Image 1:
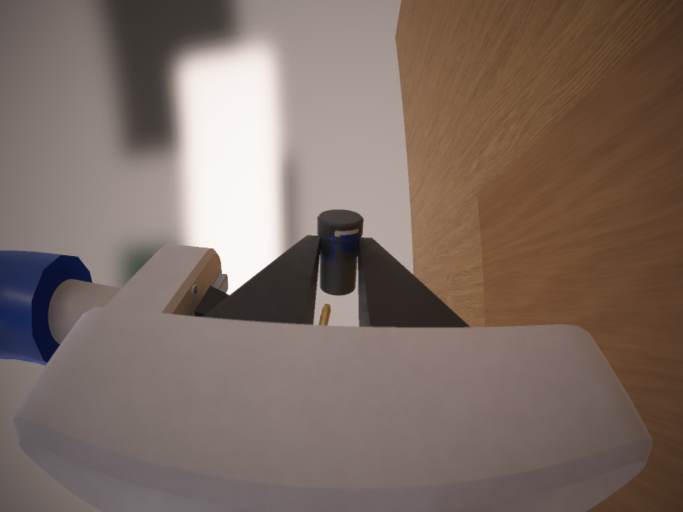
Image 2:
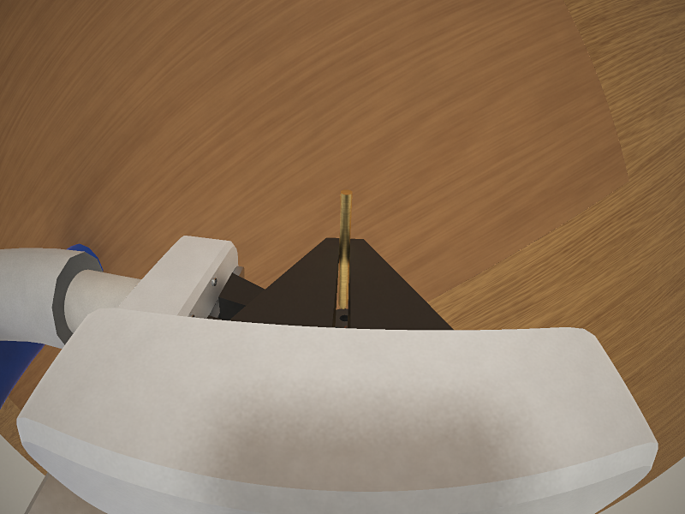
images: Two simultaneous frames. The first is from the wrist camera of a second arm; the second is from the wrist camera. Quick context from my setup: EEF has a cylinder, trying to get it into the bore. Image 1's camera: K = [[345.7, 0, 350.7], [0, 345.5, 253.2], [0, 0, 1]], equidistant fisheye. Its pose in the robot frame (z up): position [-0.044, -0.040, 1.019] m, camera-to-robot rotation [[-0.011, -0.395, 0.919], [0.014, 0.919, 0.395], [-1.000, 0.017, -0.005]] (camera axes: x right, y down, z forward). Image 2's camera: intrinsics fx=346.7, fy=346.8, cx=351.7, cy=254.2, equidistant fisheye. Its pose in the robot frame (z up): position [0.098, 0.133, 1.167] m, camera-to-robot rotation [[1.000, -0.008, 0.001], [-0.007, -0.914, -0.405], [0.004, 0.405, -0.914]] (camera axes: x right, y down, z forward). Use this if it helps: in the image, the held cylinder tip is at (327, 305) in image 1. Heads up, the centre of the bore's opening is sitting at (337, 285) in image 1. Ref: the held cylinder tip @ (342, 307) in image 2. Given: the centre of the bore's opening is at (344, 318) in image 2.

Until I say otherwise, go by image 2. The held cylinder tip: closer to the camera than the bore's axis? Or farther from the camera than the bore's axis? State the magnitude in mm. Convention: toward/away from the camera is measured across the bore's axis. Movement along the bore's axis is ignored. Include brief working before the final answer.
Image 2: tip at (342, 307), bore at (344, 318)
Image 1: tip at (327, 305), bore at (337, 285)
Let g be the gap along the axis, d the offset away from image 2's camera, and s the offset to the right in image 2
s ≈ -1.1 mm
In image 2 it looks 5.2 mm out along the axis: 0.79 g + 0.62 d = 5.2
In image 1 it looks -4.5 mm across the axis (right is positive): 1.0 d = -4.5
Solving: g = 10.1 mm, d = -4.5 mm
So: Closer, 4.5 mm
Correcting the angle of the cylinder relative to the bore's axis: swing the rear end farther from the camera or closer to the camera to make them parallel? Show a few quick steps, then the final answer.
If it were straight, the cylinder would be seen about 54° from end-on
It's seen about 44° from end-on
Its rear end leans 54 - 44 = 10° closer to the camera, so its tip points farther from the camera
So: Farther
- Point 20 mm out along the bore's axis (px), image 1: (336, 320)
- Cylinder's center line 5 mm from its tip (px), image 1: (325, 313)
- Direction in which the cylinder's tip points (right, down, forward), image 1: [0.21, -0.88, -0.42]
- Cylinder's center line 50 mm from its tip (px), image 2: (345, 214)
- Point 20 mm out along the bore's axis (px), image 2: (346, 284)
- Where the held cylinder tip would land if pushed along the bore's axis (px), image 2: (342, 323)
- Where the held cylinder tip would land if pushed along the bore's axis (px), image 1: (327, 286)
